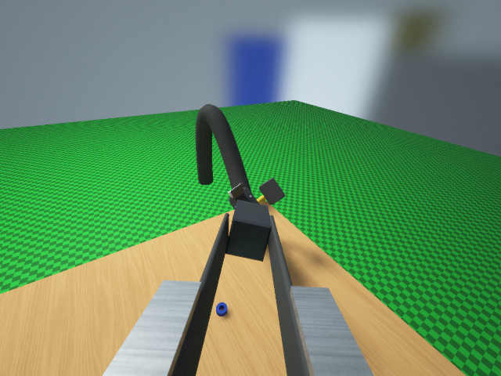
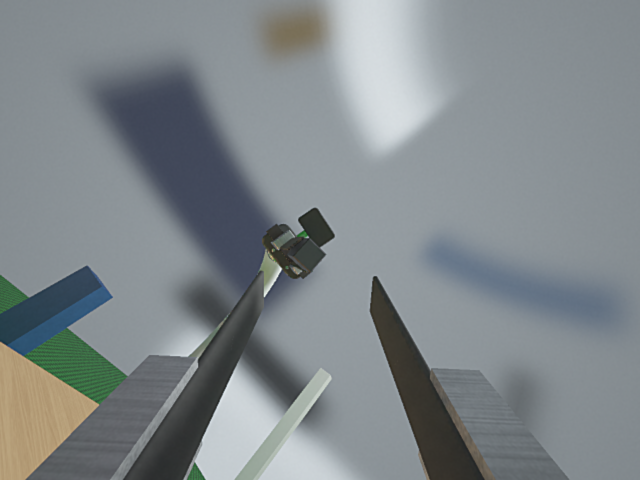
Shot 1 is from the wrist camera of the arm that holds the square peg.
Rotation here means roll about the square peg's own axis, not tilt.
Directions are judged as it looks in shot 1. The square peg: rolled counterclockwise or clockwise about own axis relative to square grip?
clockwise

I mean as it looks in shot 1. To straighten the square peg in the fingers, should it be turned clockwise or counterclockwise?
counterclockwise
